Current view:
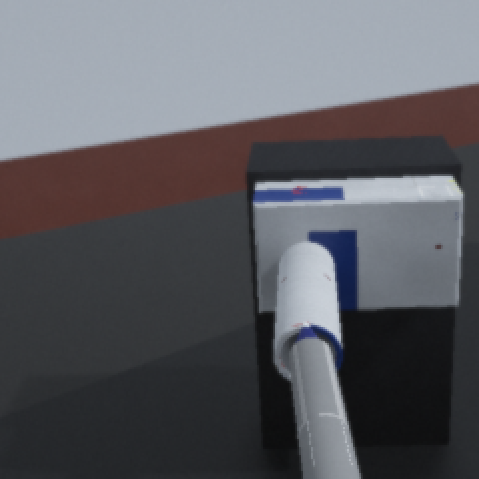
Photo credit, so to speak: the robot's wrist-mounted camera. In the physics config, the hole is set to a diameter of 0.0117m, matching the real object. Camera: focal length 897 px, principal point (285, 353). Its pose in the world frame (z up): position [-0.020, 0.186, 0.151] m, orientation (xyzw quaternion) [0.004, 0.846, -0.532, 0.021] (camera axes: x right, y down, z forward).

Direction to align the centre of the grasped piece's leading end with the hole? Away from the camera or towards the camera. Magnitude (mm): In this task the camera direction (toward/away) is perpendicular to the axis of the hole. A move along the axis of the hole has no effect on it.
Away, 11.4 mm
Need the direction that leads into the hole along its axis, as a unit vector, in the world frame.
[0.00, -1.00, 0.00]
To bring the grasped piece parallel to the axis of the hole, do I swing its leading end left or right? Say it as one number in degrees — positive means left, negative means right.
-3.8
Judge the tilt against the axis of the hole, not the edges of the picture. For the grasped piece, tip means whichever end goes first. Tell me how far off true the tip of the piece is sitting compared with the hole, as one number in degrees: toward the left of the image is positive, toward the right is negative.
3.8°
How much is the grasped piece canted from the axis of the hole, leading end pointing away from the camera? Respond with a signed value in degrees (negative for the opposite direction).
0.3
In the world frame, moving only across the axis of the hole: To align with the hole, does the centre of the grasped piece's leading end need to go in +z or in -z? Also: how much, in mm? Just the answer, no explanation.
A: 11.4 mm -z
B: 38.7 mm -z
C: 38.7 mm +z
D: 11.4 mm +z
A
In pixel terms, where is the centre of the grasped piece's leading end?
(304, 324)
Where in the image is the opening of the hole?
(308, 356)
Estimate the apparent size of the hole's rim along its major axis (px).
56 px
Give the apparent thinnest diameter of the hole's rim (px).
50 px
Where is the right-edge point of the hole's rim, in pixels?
(336, 356)
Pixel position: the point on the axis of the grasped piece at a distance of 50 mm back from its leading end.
(328, 460)
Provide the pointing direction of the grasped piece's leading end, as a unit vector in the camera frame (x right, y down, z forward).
[-0.05, -0.43, 0.90]
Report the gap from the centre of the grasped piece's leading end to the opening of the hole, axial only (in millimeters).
8.9 mm
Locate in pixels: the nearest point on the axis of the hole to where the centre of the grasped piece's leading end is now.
(308, 376)
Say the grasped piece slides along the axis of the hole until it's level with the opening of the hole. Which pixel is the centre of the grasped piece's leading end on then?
(304, 306)
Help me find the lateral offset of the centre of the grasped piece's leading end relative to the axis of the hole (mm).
11.4 mm
